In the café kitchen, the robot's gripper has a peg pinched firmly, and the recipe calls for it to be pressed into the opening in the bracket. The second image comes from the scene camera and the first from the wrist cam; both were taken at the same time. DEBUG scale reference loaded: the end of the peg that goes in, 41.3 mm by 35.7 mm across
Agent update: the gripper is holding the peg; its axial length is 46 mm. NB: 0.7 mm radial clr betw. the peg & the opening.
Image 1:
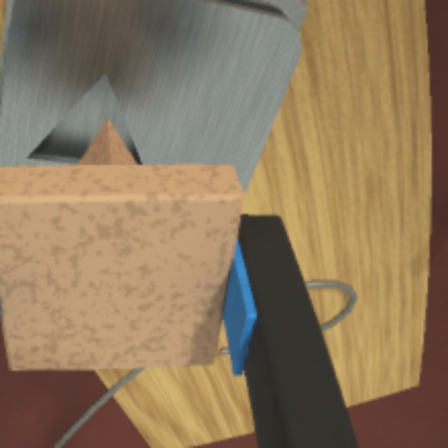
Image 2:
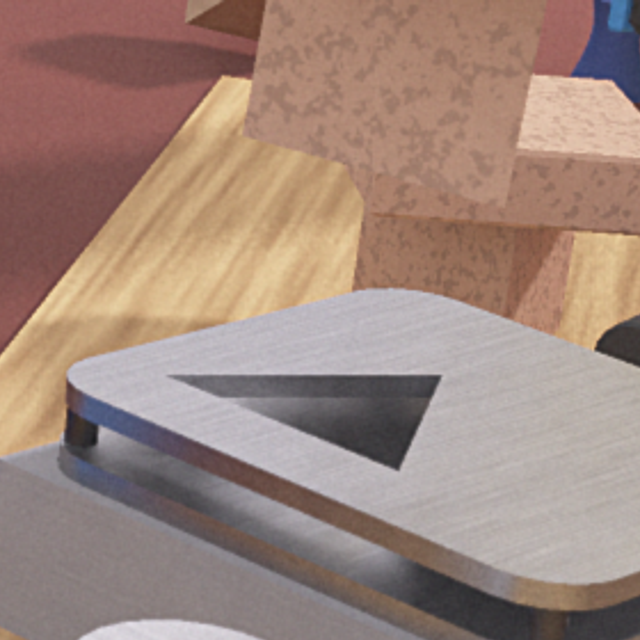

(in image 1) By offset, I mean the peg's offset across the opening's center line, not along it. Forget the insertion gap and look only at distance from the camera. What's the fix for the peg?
Move it away from the camera.
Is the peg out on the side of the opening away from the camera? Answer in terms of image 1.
No
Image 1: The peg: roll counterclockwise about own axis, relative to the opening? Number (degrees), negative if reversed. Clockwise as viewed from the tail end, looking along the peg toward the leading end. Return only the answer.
10
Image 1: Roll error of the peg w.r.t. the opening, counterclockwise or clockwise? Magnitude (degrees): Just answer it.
counterclockwise, 10°
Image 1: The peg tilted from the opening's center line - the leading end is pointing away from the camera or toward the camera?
away
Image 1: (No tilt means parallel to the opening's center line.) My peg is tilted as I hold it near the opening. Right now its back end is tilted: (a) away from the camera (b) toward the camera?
b
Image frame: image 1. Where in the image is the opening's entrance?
[92, 136]
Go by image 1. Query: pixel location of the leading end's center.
[107, 190]
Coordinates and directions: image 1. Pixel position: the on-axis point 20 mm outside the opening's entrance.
[93, 171]
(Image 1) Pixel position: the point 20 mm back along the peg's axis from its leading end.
[109, 230]
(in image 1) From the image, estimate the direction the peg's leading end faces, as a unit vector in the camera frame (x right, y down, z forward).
[-0.05, -0.62, 0.78]
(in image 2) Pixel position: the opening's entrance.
[334, 405]
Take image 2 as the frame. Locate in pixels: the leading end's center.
[410, 164]
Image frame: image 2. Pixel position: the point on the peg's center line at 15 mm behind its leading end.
[431, 58]
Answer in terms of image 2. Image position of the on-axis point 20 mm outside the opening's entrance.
[353, 272]
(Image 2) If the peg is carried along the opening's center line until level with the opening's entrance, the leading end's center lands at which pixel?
[374, 404]
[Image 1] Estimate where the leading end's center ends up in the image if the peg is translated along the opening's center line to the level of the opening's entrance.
[103, 124]
